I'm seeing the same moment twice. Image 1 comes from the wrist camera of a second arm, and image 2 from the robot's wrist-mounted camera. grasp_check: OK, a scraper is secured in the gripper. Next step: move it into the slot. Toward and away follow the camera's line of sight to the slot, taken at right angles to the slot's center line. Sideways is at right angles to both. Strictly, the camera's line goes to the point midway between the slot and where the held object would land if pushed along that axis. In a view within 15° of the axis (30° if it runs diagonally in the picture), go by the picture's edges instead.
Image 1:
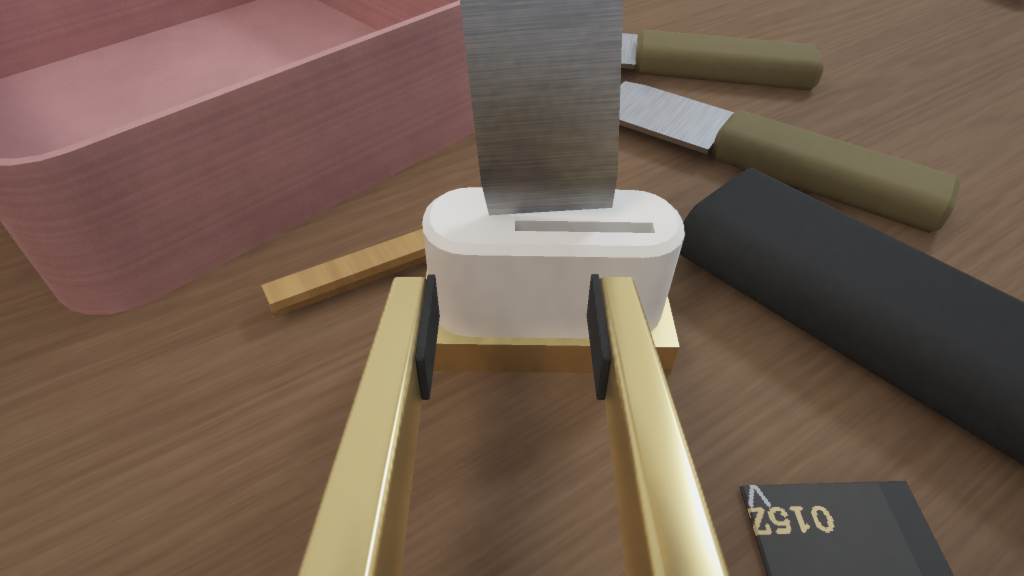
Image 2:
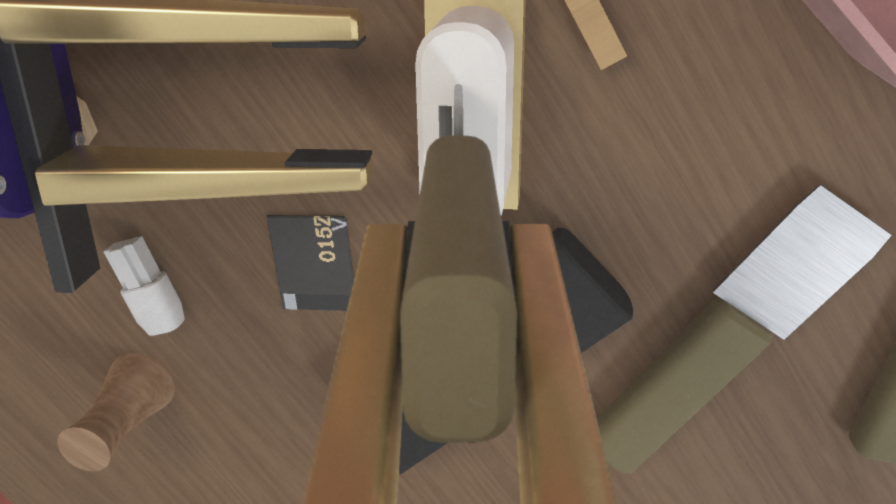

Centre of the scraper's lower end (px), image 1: (550,210)
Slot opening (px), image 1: (584,226)
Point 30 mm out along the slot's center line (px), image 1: (601,96)
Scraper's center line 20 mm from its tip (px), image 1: (546,121)
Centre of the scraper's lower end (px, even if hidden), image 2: (458,137)
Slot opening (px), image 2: (446,161)
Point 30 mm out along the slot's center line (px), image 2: (425,207)
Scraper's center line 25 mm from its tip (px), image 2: (458,162)
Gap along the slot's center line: 0.14 cm
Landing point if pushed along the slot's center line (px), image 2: (459,135)
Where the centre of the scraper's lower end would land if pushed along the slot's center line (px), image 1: (549,215)

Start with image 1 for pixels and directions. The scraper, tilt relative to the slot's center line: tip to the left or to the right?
Right

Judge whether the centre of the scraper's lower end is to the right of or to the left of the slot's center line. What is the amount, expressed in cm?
0.76 cm left

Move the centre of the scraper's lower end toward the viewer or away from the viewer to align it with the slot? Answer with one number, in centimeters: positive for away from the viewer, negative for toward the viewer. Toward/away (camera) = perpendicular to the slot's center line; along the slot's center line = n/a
-0.25

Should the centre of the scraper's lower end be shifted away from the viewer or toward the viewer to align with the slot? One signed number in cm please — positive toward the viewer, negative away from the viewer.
0.25

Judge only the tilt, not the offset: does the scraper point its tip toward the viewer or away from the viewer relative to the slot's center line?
Toward

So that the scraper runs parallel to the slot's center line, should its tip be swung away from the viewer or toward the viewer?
Away

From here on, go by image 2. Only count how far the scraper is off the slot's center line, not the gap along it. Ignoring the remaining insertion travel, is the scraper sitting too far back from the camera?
No.
